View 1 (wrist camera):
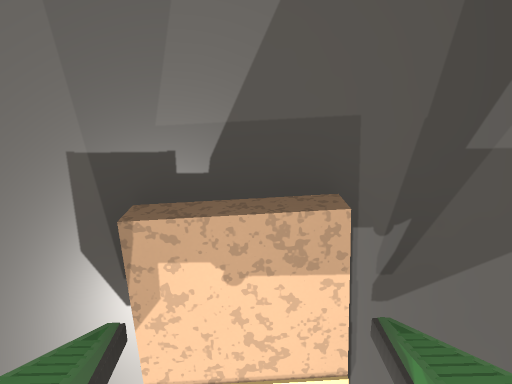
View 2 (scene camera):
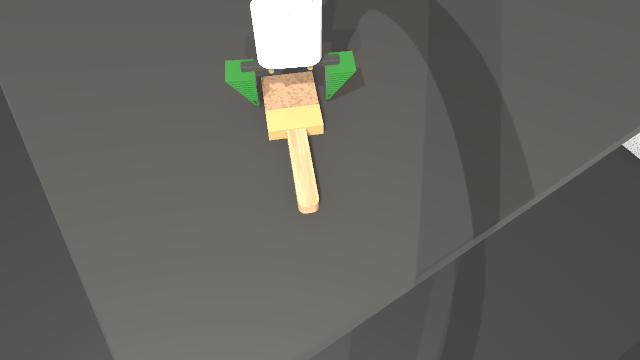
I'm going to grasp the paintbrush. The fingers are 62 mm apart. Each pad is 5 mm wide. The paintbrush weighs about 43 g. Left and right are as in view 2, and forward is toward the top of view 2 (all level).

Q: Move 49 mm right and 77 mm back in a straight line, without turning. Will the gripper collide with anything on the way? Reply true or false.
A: true
